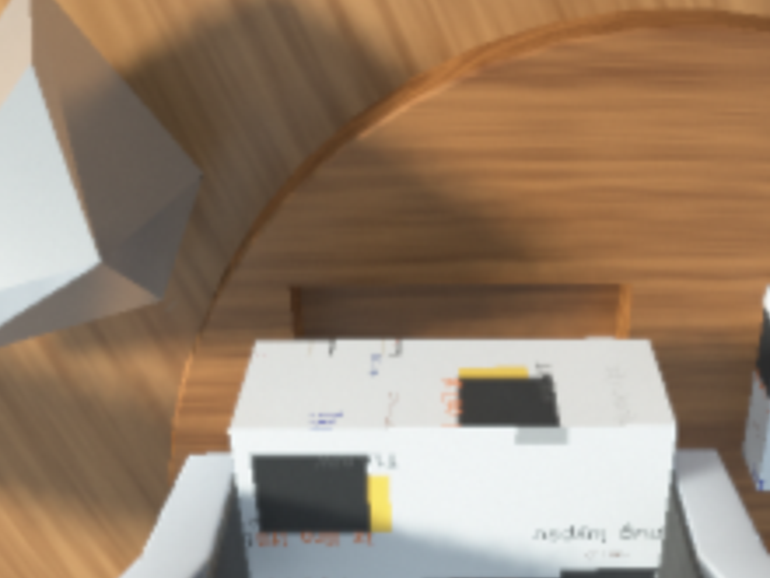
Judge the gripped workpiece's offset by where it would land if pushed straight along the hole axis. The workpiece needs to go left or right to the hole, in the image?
Right

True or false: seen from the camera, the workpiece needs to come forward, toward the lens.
False
